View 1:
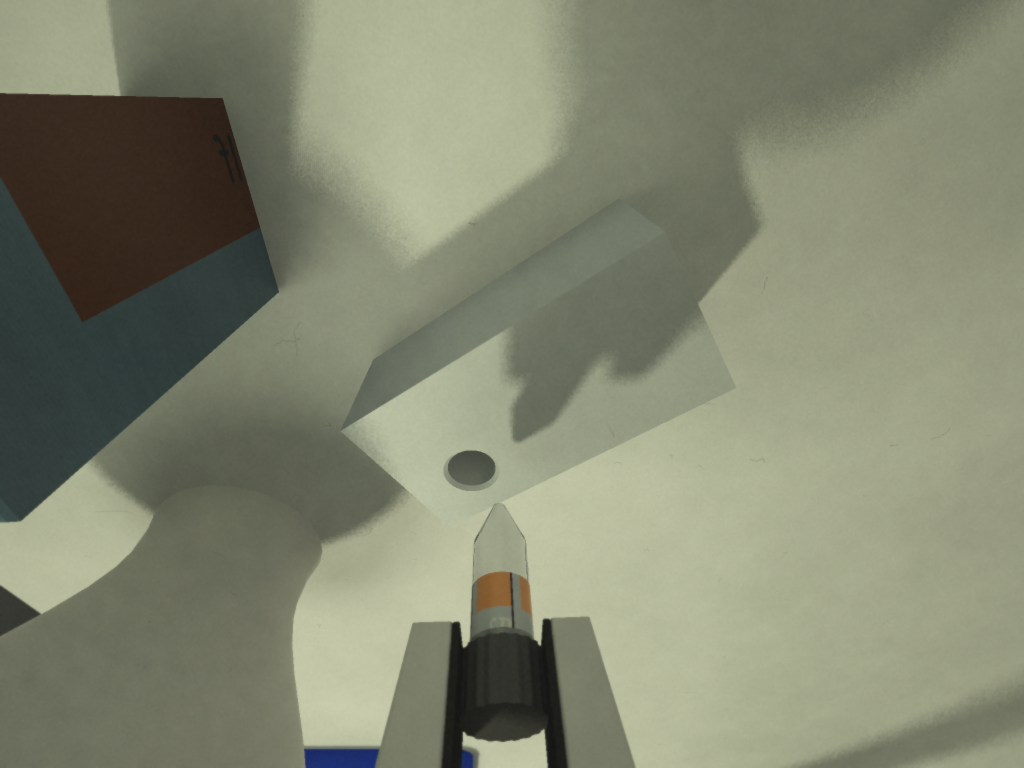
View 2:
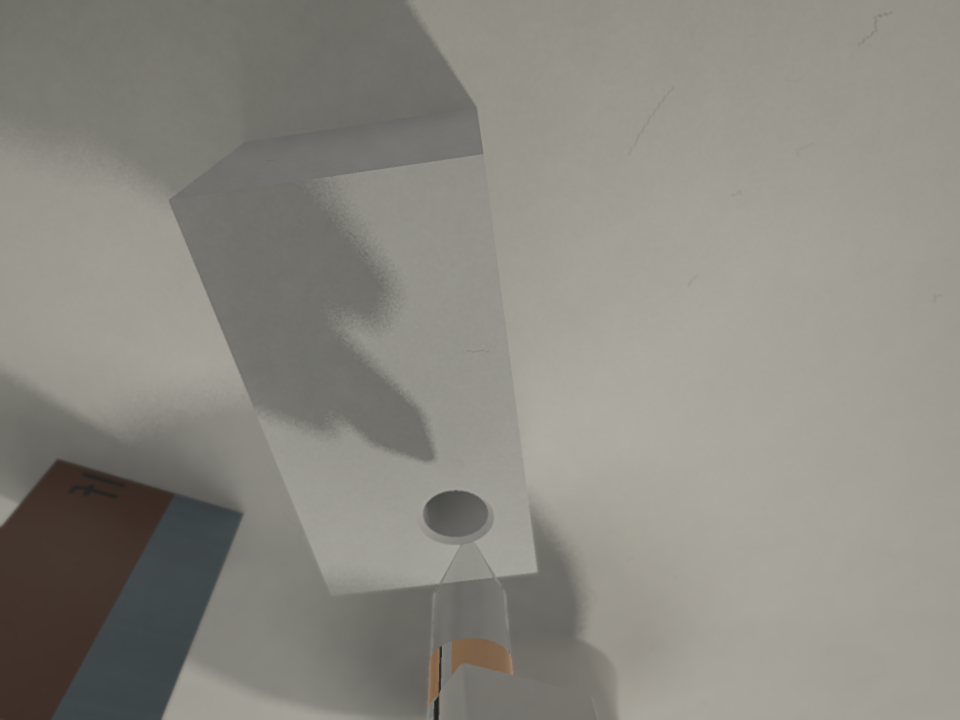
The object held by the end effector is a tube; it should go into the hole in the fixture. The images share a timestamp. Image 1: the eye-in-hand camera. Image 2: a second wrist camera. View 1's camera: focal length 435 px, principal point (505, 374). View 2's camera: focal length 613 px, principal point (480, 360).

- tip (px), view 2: (468, 546)
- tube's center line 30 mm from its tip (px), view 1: (502, 665)
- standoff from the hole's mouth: 11 mm
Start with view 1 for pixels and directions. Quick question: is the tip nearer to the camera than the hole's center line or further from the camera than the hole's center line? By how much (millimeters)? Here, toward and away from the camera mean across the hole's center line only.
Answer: nearer, 1 mm
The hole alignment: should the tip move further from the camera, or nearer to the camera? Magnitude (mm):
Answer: further, 1 mm
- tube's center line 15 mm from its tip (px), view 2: (470, 640)
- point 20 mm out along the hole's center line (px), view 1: (467, 546)
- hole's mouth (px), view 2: (455, 518)
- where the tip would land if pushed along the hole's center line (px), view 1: (498, 468)
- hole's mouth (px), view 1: (471, 471)
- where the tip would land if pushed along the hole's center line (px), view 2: (467, 492)
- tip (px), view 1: (499, 507)
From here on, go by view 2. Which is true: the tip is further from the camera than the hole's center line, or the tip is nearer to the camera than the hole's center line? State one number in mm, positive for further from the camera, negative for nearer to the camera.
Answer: -6
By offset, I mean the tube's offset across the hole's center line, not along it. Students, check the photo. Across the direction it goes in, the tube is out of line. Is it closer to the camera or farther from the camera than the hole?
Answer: Closer
